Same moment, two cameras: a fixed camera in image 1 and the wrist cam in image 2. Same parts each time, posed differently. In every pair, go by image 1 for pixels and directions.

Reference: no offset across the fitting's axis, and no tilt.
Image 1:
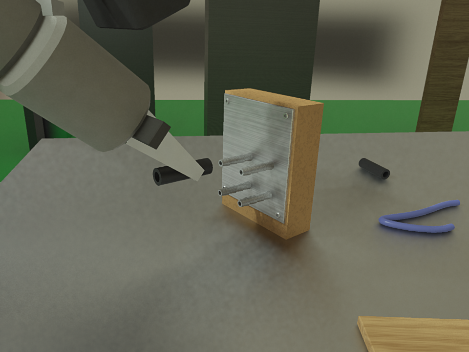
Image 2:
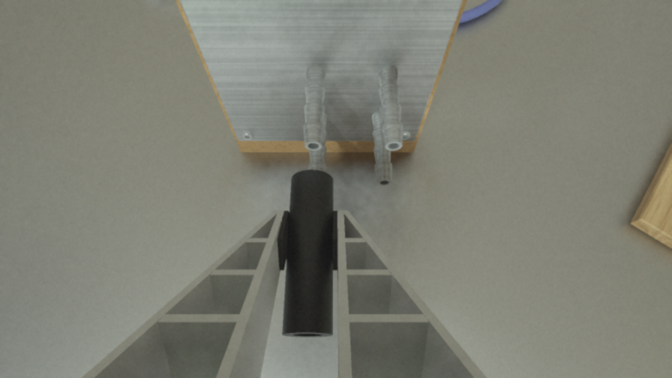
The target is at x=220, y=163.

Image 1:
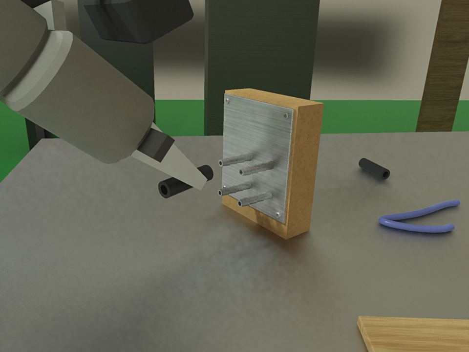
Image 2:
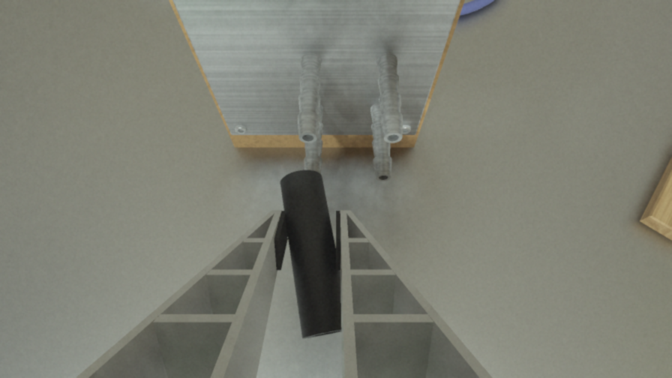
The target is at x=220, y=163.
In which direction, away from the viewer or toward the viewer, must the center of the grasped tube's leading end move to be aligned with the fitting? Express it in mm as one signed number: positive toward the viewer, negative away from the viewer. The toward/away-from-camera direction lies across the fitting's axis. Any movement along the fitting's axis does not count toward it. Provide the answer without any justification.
4.3

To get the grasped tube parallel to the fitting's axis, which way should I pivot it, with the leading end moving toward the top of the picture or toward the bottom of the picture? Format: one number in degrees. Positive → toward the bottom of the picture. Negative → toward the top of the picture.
6.7

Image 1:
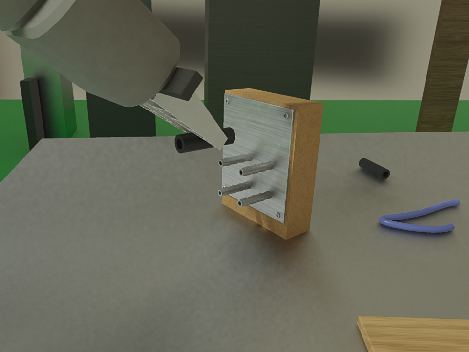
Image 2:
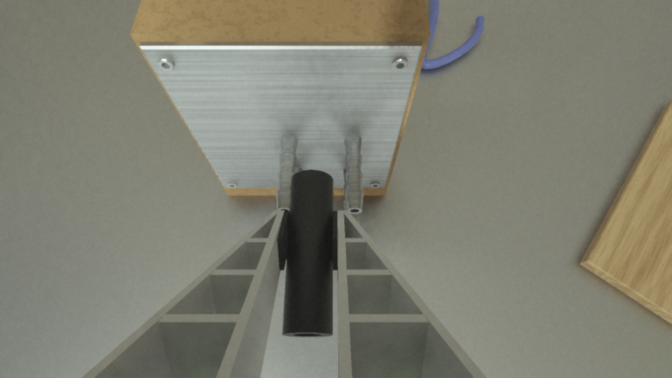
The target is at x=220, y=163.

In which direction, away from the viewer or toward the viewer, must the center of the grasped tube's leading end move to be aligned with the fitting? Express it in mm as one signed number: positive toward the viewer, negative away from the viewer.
-19.1

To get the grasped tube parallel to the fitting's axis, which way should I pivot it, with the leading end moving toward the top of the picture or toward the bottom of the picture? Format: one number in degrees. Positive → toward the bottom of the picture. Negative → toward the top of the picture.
0.0

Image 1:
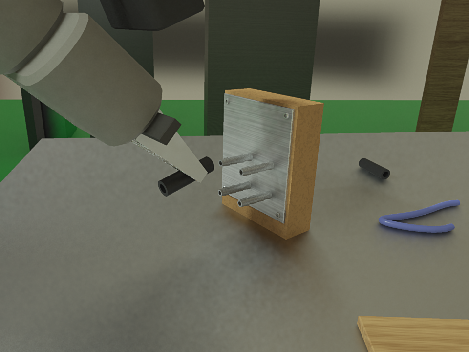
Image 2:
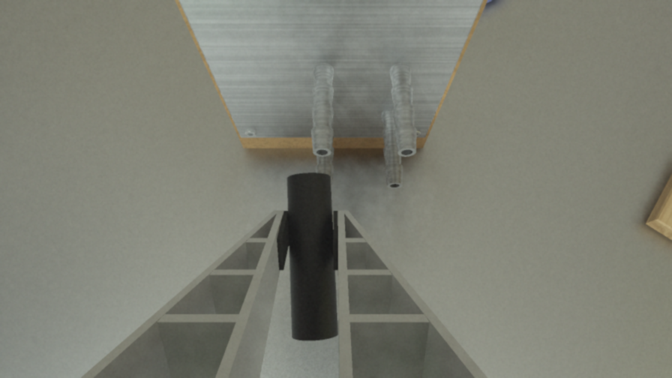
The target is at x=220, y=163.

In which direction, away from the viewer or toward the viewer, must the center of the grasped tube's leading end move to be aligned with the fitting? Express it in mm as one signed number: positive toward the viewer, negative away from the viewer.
3.5

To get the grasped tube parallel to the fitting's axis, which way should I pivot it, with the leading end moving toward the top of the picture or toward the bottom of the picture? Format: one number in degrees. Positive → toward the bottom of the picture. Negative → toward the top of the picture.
13.9

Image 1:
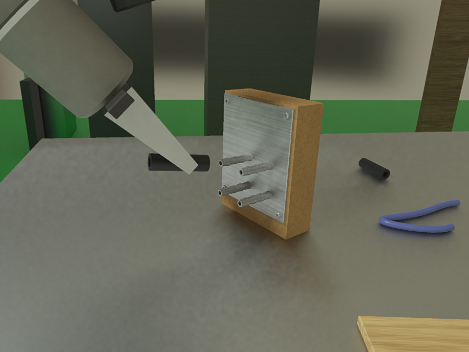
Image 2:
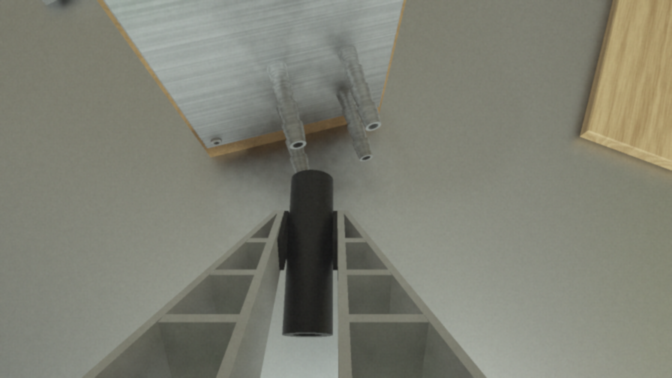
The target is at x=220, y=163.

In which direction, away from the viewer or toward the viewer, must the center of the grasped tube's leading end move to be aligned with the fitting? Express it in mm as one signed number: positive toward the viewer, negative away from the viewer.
-2.3

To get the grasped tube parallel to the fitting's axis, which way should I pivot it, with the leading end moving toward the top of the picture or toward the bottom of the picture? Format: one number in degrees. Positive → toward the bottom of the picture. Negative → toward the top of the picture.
-12.2
